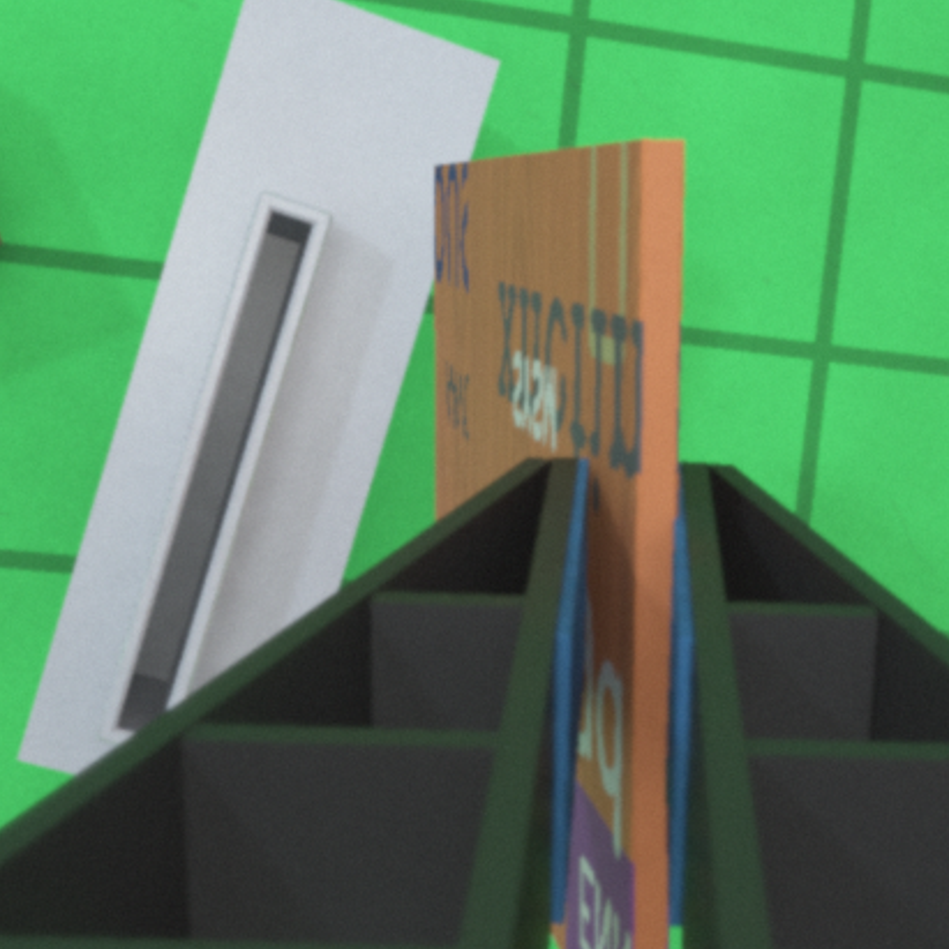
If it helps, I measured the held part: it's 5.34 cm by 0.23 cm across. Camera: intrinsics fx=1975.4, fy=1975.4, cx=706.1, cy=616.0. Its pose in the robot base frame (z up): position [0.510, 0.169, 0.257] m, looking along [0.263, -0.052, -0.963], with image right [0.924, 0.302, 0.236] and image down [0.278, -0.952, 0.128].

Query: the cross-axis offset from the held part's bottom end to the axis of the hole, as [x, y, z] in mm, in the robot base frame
[-20.4, -11.0, 0.0]
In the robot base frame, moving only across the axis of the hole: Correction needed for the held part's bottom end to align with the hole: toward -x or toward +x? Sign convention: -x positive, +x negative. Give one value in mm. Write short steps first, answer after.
Move to the right ≈ -22.8 mm, along [0.95, 0.31, 0.00]
Move toward the bottom of the picture ≈ 4.2 mm, along [0.31, -0.95, 0.00]
x: -22.8 × 0.95 + 4.2 × 0.31 = -20.4 mm
Final answer: 20.4
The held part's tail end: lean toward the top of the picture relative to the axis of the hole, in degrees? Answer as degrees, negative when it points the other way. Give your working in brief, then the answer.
Tip at (446, 438)
50 mm back along its center line: (525, 514)
If it were straight, that would be at (518, 464)
The difference has a component of 49.5 px toward the bottom of the picture
At about 13.11 px/mm, that's 49.5 / 13.11 = 3.8 mm
Its tail end leans asin(3.8 / 50) = 4° that way, so its tip points toward the top of the picture
Final answer: -4
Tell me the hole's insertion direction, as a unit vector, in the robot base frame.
[0.00, 0.00, -1.00]
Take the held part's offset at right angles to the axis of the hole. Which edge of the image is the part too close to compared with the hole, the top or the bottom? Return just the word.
top
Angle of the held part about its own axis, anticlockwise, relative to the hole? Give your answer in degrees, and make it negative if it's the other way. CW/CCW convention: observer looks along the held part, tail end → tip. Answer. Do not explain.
18
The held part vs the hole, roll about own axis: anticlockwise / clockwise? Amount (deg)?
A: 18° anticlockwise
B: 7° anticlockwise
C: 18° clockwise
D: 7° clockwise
A
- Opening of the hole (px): (214, 477)
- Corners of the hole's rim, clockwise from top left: (272, 209), (313, 223), (157, 739), (115, 728)
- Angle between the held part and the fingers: 14°
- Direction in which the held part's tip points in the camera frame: [-0.25, -0.20, 0.95]
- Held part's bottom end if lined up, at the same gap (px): (214, 482)
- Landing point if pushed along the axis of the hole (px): (437, 434)
